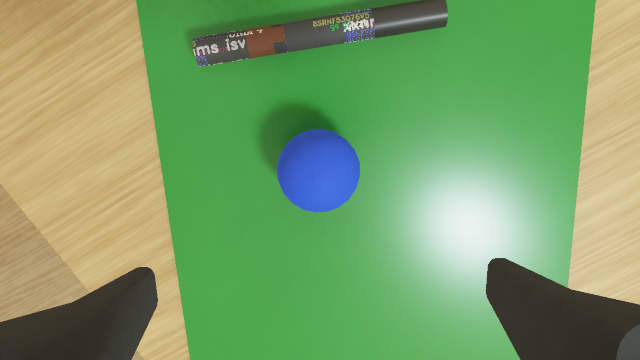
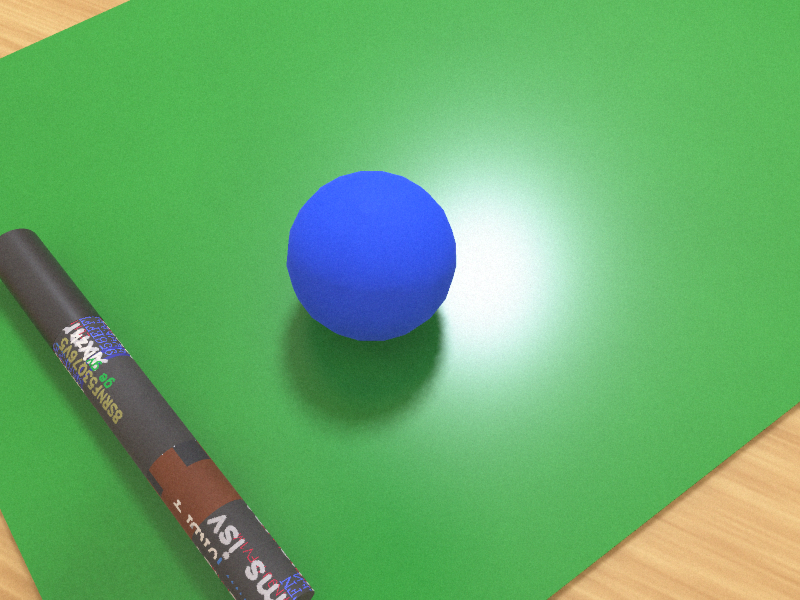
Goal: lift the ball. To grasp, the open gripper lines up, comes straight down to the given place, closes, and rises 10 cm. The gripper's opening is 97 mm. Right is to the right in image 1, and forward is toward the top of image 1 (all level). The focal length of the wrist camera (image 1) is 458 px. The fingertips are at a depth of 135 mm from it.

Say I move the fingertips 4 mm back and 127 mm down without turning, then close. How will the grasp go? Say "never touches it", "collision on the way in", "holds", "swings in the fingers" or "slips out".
holds
